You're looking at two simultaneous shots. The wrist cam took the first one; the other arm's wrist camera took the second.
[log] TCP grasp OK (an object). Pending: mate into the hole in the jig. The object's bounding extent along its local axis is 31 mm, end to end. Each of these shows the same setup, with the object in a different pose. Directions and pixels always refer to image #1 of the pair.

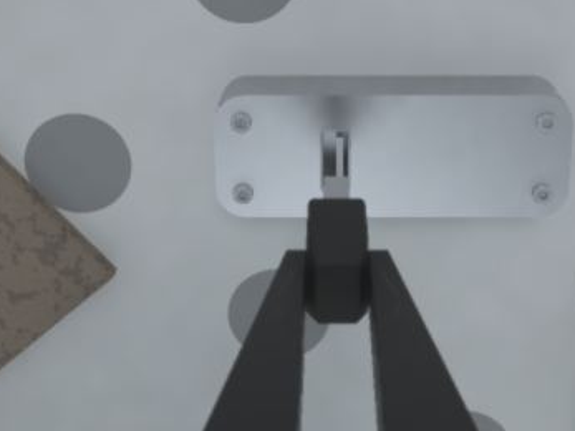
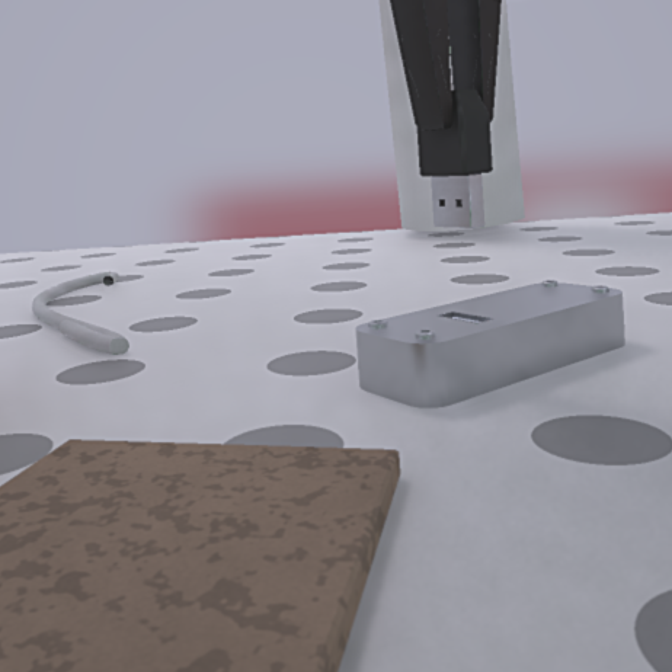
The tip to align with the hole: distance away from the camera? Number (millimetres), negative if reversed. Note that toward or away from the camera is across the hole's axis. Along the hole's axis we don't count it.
0.0
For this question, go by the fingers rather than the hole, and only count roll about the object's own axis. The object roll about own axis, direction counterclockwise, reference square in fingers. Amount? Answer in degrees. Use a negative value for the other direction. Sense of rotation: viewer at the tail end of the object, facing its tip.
0
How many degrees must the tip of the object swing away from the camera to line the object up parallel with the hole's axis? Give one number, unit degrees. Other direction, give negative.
0
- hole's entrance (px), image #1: [335, 161]

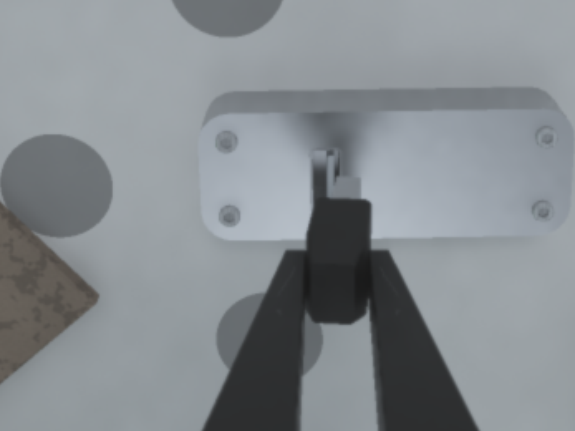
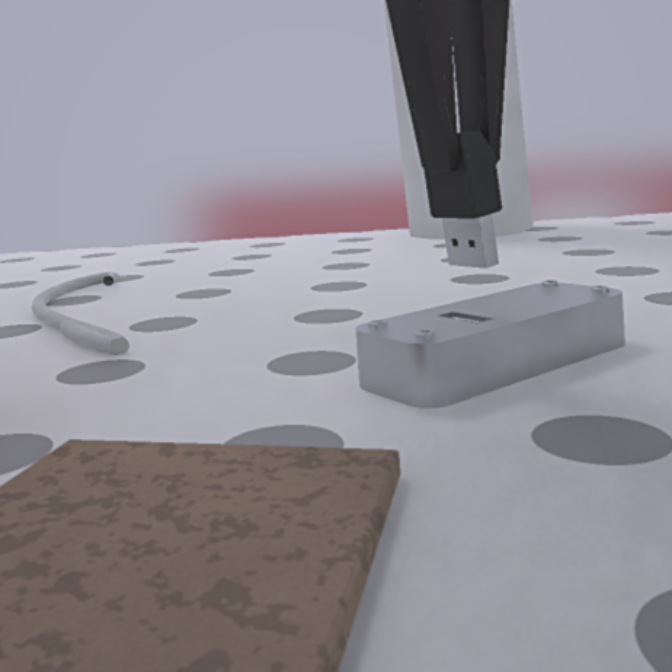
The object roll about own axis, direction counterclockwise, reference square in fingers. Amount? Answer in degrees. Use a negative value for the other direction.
0
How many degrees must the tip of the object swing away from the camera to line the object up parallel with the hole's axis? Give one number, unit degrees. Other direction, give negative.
-1
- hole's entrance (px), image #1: [326, 181]
